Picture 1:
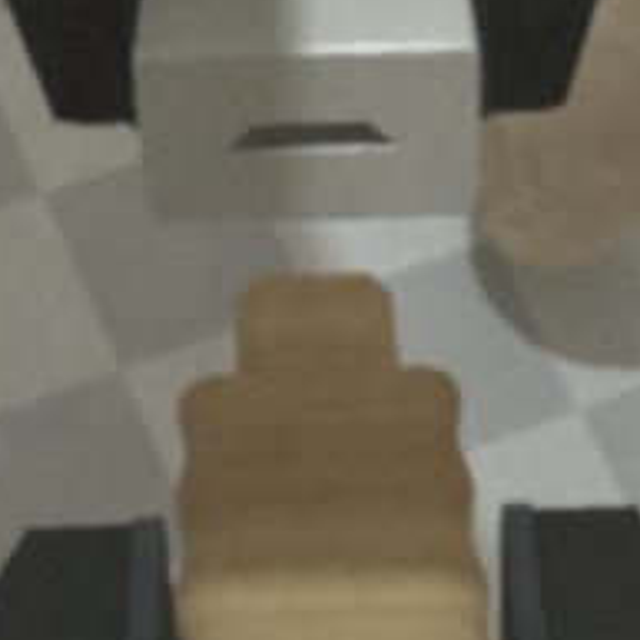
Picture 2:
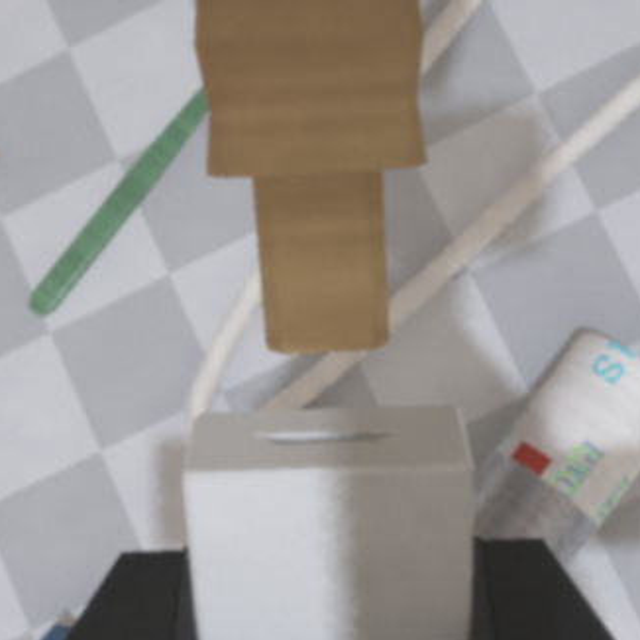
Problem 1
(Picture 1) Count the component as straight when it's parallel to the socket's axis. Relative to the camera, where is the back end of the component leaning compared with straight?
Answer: Away from the camera
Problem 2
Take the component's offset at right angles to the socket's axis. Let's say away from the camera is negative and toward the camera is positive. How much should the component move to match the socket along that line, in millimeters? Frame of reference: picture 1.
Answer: +8 mm
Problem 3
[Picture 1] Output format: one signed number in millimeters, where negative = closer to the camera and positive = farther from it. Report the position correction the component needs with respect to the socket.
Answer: -8
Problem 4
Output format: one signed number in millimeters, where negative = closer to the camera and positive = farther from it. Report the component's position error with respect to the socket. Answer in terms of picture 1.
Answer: 8
